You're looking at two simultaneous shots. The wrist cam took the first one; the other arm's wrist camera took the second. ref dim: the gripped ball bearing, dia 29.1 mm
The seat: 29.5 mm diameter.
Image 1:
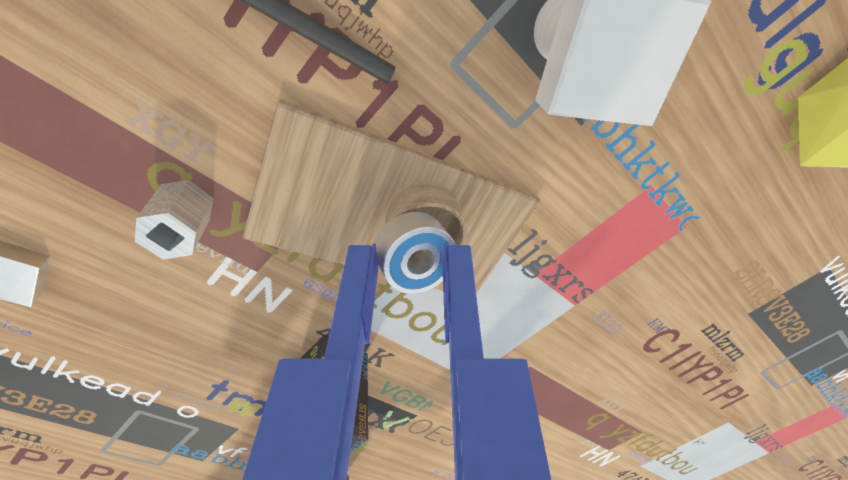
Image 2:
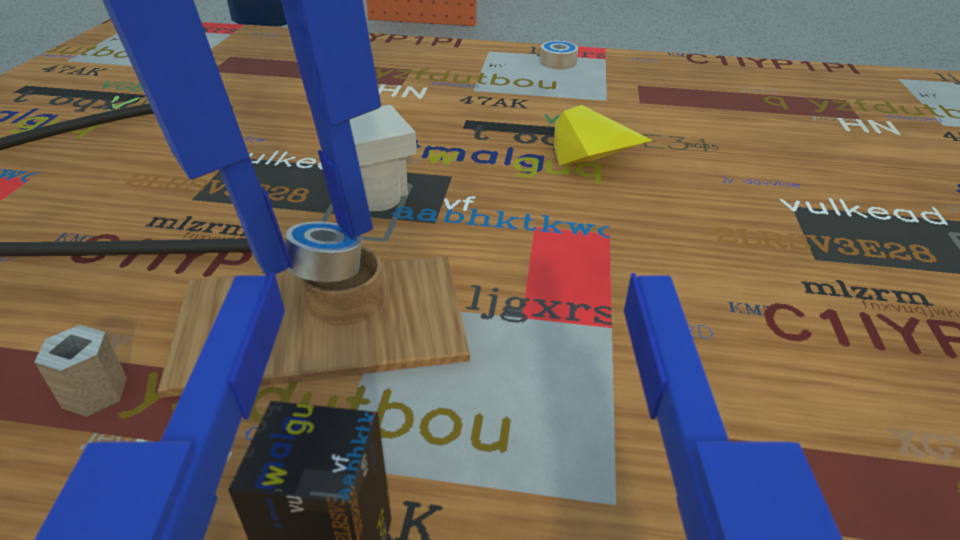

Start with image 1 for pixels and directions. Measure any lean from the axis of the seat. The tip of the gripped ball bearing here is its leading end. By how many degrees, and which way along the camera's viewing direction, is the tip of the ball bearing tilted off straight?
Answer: 3.9° away from the camera
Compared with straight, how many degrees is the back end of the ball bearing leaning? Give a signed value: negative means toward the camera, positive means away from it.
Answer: -3.9°
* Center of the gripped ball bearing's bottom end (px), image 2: [322, 264]
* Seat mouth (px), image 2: [340, 266]
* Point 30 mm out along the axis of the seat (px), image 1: [436, 289]
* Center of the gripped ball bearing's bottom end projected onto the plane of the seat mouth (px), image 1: [408, 238]
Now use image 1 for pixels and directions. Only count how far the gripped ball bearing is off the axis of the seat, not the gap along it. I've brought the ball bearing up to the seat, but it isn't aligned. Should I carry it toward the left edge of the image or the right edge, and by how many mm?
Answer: The right edge, 7.4 mm
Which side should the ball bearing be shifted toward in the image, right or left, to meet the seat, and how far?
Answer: Right, 7.4 mm
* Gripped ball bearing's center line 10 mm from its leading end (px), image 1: [418, 258]
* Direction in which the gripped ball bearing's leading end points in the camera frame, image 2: [-0.17, 0.89, 0.42]
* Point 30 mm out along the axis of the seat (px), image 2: [331, 204]
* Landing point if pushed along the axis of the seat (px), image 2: [323, 272]
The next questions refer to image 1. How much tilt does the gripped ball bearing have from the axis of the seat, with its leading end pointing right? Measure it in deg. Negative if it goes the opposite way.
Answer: -15.4
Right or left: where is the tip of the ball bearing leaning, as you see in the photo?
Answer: left
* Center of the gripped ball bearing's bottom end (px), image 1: [409, 245]
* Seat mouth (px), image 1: [427, 237]
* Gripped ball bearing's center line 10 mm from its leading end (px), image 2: [324, 242]
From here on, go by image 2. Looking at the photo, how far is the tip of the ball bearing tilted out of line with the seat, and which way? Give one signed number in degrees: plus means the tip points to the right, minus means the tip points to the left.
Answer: -12.1°
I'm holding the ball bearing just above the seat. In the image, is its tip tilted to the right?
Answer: No
